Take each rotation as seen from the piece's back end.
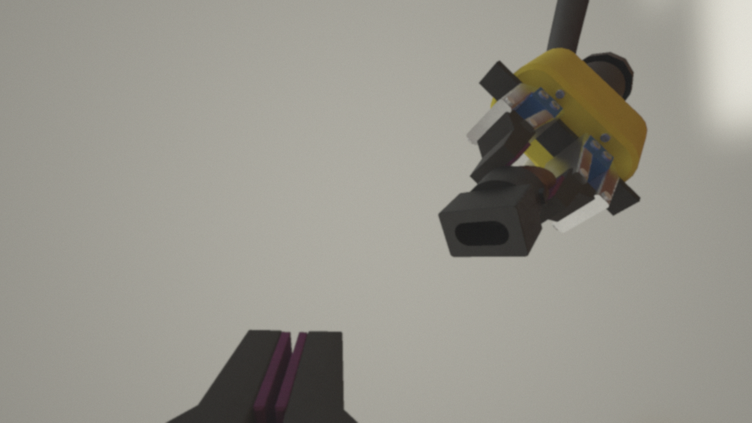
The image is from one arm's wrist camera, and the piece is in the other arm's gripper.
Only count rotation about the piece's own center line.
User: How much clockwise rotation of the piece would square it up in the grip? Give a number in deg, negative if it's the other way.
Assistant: 31.0
